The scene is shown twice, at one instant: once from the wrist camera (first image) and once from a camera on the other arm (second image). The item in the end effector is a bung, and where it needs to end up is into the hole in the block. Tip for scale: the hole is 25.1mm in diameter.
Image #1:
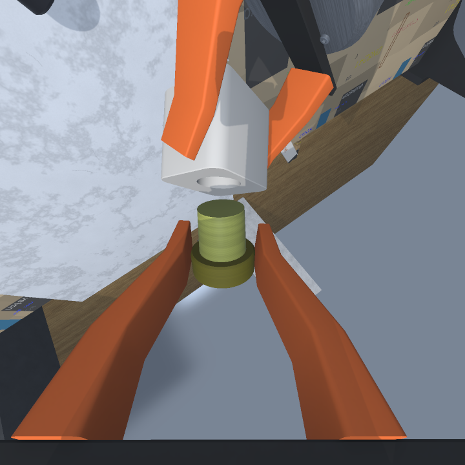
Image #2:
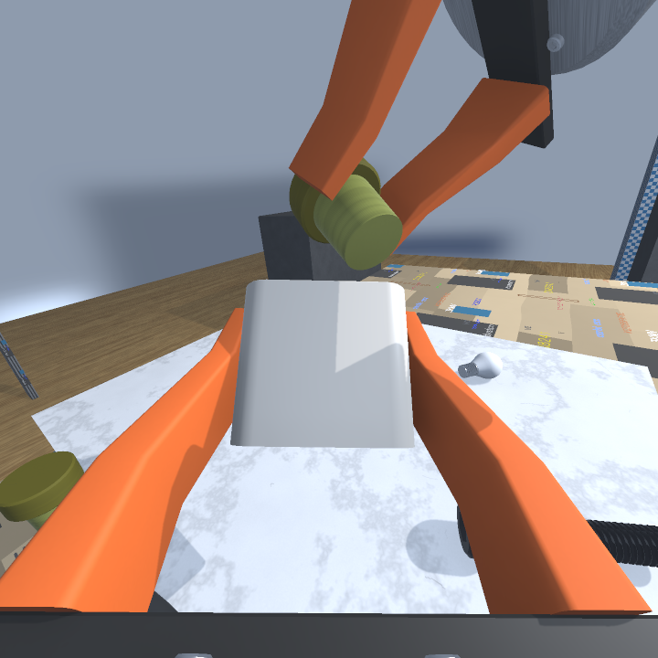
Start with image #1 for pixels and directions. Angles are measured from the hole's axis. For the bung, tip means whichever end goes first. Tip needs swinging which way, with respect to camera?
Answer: Away from the camera.

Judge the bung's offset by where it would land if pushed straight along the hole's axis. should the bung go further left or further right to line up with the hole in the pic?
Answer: further left

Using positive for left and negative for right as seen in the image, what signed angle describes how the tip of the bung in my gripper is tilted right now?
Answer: 5°

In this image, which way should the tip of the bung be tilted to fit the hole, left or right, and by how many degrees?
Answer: Right, 5 degrees

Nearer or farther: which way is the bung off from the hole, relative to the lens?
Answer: Nearer

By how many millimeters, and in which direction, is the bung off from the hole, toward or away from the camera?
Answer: 18 mm toward the camera
